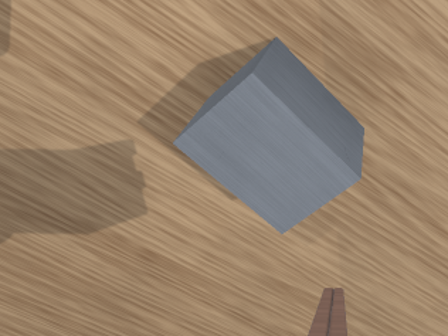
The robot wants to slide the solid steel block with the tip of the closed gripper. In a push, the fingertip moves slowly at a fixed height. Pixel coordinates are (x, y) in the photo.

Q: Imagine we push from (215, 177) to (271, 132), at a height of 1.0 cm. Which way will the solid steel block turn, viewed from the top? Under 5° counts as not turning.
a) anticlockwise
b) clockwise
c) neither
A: c

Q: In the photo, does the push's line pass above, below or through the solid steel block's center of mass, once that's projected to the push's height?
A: Through it

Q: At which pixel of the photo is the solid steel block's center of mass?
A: (279, 134)

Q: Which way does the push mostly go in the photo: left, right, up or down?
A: right
